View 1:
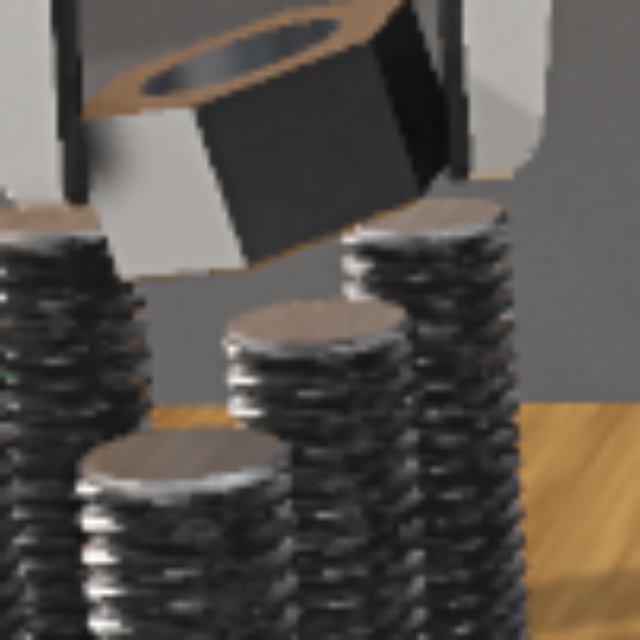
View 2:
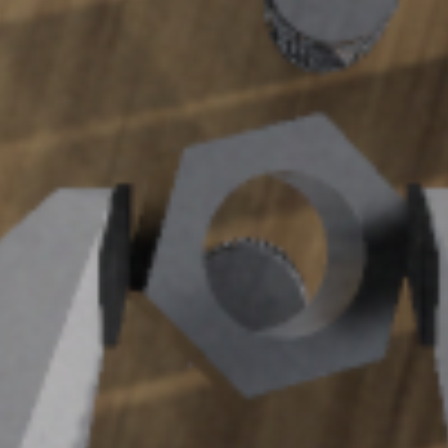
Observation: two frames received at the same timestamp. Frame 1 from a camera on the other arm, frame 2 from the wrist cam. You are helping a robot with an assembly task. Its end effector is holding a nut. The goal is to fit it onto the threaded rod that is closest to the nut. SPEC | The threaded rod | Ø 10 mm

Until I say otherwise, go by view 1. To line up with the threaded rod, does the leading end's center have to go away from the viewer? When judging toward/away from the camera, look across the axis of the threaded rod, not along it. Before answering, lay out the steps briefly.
Leading end at (294, 216), threaded rod at (317, 320)
Gap along the axis ≈ 6.5 mm
Pushed straight on, it lands at (302, 342)
Its miss has a component of 21.1 px toward the viewer
Scale that way ≈ 4.76 px/mm
Offset = 21.1 / 4.76 = 4.4 mm
=> yes

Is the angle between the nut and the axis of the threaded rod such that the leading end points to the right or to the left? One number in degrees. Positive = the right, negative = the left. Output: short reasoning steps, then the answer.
Leading end at (294, 216)
10 mm back along its center line: (230, 28)
If it were straight, that would be at (282, 18)
The difference has a component of 52.4 px to the left
At about 20.3 px/mm, that's 52.4 / 20.3 = 2.6 mm
Its rear end leans asin(2.6 / 10) = 15° that way, so its leading end points to the right
=> 15
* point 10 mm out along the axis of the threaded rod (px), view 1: (305, 129)
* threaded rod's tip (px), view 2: (240, 314)
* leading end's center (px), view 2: (251, 252)
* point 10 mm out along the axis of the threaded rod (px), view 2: (237, 321)
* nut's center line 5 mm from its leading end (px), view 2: (270, 253)
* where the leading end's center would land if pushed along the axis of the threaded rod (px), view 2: (252, 250)
